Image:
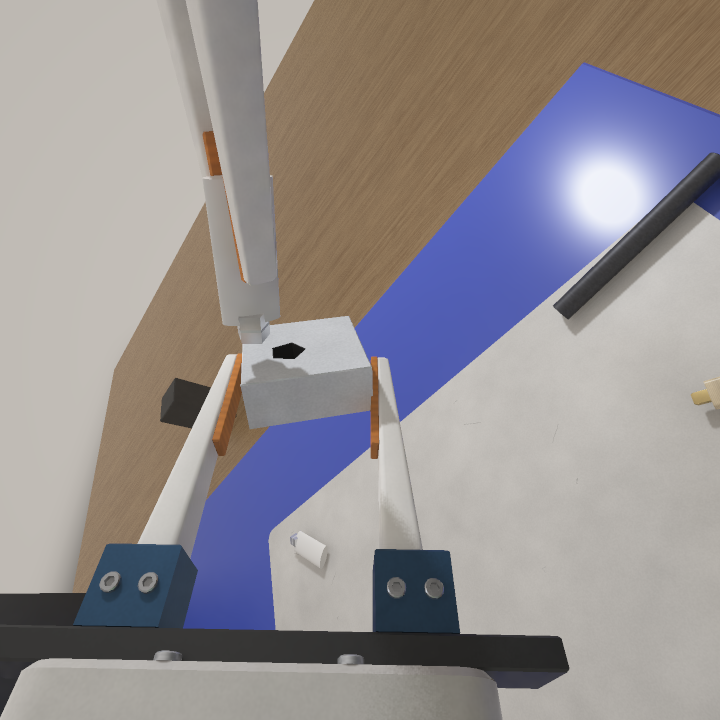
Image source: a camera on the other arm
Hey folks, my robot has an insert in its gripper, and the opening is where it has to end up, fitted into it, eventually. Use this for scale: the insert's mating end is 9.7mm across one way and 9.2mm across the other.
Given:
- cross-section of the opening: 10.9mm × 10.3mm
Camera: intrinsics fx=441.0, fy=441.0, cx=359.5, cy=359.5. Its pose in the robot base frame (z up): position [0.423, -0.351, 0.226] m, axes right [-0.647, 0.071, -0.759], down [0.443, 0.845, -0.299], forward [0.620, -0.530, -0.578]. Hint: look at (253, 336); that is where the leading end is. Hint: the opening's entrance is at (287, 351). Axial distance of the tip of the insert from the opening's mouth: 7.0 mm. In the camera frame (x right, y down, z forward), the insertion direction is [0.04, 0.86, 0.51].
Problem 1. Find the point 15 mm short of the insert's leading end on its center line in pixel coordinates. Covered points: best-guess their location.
(249, 292)
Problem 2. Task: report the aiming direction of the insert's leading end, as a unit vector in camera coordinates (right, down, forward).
[-0.05, 0.82, 0.56]
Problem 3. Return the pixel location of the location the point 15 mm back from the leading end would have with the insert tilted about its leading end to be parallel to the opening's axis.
(245, 290)
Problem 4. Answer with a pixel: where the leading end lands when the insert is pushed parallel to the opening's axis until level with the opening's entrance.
(257, 356)
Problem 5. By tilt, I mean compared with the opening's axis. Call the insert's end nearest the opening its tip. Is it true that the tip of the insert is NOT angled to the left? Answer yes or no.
no
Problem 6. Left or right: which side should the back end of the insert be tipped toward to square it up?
Left
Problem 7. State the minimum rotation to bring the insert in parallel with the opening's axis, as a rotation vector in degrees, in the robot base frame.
[1, 4, 5]
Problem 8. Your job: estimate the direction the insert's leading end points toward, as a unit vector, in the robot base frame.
[0.75, 0.39, -0.53]
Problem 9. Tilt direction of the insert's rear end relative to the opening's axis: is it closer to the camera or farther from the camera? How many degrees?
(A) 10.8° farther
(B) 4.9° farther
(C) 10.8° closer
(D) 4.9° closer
D
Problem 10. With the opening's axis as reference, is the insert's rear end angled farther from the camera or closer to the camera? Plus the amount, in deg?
closer, 4.9°
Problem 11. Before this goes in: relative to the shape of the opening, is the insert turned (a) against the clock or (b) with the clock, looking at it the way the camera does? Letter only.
a
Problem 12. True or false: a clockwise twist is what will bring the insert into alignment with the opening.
True
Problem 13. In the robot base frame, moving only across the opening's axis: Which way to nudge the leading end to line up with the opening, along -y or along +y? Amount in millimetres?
-y, 2.2 mm
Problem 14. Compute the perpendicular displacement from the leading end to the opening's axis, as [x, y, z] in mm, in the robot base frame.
[-5.2, -2.2, -7.8]
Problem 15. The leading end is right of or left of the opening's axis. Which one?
left
